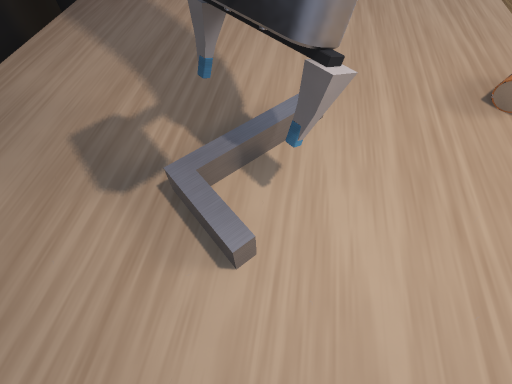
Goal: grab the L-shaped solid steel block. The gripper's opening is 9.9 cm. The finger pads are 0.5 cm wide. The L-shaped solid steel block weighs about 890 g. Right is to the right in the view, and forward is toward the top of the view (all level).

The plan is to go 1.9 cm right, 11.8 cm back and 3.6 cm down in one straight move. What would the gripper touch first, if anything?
The L-shaped solid steel block
